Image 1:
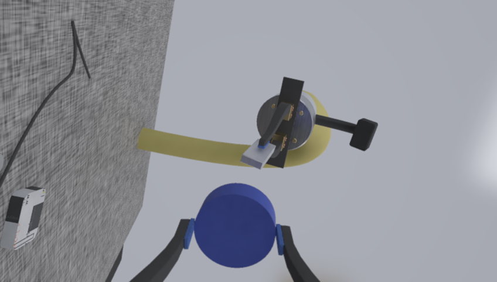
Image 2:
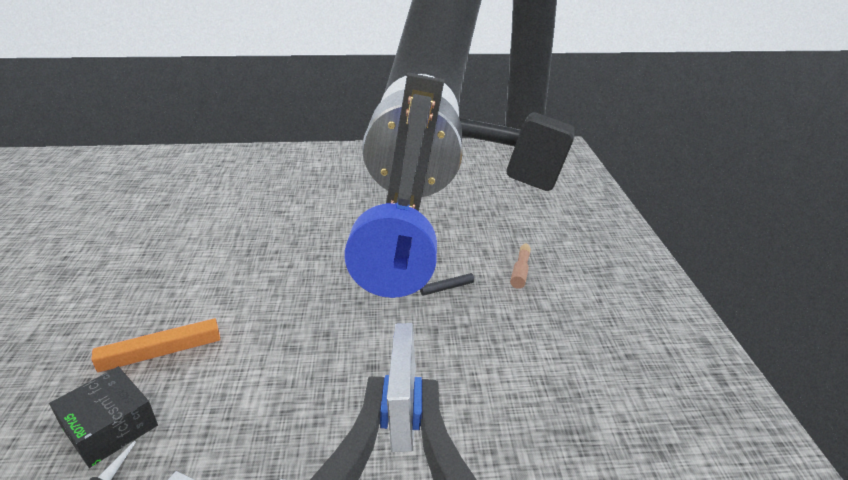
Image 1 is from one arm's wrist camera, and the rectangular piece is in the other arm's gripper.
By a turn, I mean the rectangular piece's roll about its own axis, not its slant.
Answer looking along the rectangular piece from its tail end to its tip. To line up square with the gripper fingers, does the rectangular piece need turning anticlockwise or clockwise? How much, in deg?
7° clockwise
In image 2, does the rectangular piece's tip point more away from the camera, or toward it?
Away
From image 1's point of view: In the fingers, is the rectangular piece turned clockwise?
Yes
